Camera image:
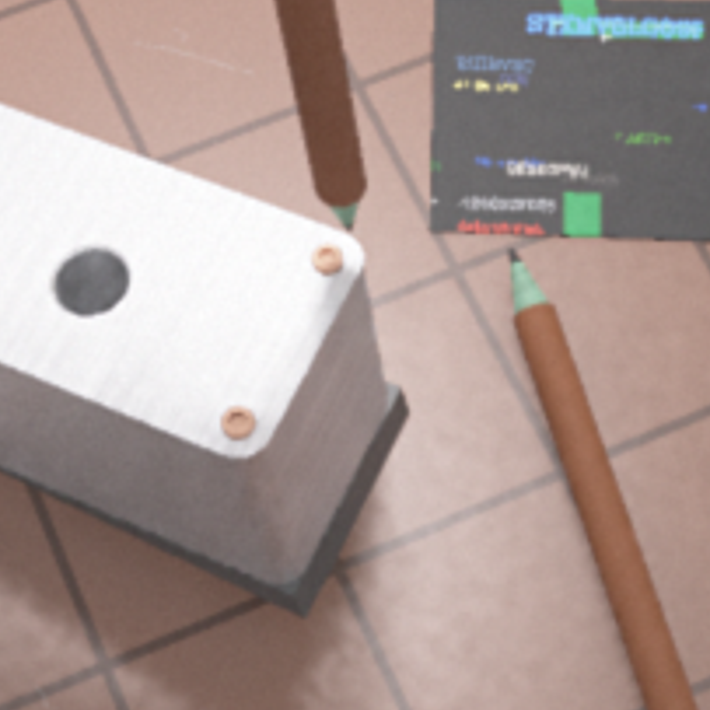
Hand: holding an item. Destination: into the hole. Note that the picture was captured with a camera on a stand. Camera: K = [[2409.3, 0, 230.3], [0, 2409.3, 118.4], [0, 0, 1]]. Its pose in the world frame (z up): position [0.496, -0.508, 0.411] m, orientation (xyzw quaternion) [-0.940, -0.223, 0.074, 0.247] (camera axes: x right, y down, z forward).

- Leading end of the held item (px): [349, 230]
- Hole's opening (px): [90, 280]
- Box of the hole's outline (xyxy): [53, 246, 128, 314]
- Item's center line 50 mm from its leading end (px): [314, 53]
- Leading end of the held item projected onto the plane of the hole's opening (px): [353, 252]

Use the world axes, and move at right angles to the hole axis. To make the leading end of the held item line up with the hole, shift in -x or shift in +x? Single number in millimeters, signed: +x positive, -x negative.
-37.2

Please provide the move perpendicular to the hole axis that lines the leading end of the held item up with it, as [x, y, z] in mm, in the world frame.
[-37.2, -21.6, -4.5]

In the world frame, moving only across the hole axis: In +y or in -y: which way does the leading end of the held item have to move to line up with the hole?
-y

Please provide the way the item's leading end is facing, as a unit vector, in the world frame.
[0.12, 0.00, -0.99]
